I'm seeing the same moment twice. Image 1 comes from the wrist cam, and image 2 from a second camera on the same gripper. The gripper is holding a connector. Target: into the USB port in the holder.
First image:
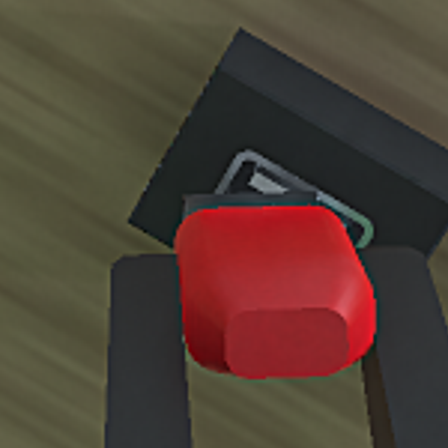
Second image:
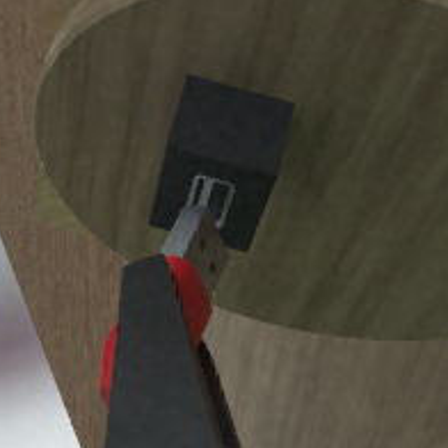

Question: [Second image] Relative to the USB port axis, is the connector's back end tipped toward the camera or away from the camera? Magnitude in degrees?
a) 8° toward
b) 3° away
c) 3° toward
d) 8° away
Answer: a
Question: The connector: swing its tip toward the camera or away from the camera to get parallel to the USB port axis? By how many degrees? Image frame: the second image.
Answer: toward, 8°
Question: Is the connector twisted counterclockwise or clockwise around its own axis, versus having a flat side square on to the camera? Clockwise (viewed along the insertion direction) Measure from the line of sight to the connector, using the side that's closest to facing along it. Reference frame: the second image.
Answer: counterclockwise
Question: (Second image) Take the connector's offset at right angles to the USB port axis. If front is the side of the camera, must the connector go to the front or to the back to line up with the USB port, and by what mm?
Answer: To the front, 3.5 mm.
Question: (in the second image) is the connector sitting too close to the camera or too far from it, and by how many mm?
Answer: too far from the camera, 3.5 mm
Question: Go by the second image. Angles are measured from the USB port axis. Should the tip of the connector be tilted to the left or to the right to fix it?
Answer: The tip should be tilted to the left.
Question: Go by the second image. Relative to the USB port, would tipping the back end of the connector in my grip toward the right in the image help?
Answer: Yes
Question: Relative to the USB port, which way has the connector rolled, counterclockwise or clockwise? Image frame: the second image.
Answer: counterclockwise
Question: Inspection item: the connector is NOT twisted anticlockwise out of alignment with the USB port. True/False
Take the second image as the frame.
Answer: False
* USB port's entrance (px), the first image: (292, 215)
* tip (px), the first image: (249, 216)
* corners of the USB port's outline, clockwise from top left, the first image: (245, 156), (367, 227), (338, 273), (217, 203)
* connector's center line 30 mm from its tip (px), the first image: (279, 318)
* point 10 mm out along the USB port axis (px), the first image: (280, 252)
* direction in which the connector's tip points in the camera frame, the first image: [-0.03, -0.18, 0.98]
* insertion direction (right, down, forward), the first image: [0.16, -0.24, 0.96]
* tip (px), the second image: (207, 231)
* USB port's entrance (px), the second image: (208, 202)
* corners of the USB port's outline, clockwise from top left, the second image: (199, 177), (231, 186), (217, 226), (187, 217)
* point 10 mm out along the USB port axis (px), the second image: (195, 253)
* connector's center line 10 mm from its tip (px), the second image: (185, 275)
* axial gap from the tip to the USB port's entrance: 3.3 mm
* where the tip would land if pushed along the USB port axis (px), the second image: (211, 214)
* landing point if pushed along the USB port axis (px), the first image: (253, 205)
